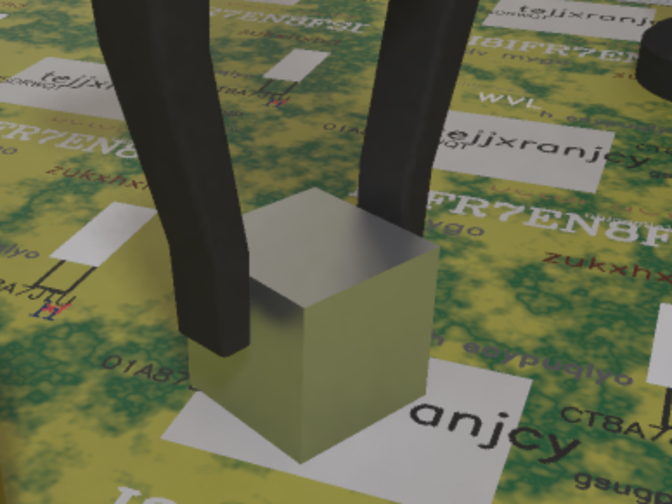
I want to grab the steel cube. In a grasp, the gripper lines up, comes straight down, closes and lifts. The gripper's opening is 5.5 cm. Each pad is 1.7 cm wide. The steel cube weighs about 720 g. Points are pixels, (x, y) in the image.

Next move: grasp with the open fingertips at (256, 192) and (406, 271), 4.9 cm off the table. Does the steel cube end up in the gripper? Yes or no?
No
